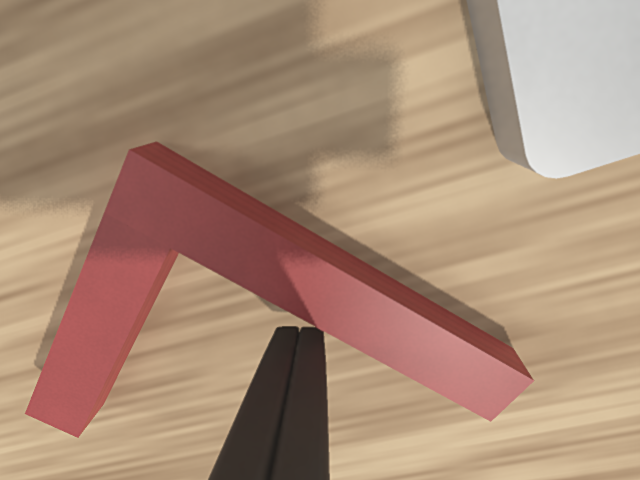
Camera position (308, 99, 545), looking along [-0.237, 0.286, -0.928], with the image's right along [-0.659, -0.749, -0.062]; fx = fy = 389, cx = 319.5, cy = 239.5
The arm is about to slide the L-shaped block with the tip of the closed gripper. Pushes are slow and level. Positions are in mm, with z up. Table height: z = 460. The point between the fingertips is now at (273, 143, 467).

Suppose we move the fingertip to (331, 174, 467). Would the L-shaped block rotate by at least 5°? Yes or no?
No
